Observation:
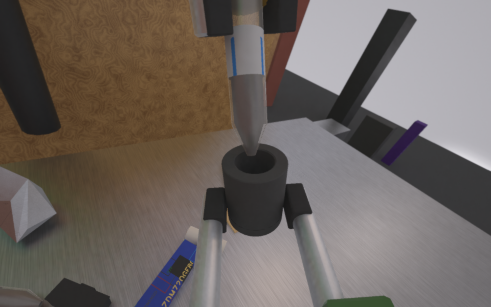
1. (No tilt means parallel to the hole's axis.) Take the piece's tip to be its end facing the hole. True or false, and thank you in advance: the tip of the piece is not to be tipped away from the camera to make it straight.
False
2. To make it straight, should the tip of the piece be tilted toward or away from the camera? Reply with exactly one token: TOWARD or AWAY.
AWAY
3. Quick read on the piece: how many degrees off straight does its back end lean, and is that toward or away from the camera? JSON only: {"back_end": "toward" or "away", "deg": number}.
{"back_end": "away", "deg": 21}
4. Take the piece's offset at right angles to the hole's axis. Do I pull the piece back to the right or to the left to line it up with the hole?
right
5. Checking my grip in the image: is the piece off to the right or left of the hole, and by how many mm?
Left, 1 mm
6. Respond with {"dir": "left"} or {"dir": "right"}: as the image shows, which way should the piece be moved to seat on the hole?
{"dir": "right"}
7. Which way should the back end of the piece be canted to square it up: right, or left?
It should be canted right.
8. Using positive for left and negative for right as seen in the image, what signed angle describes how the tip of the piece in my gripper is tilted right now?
-3°
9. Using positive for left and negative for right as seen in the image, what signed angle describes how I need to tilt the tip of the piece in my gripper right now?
3°
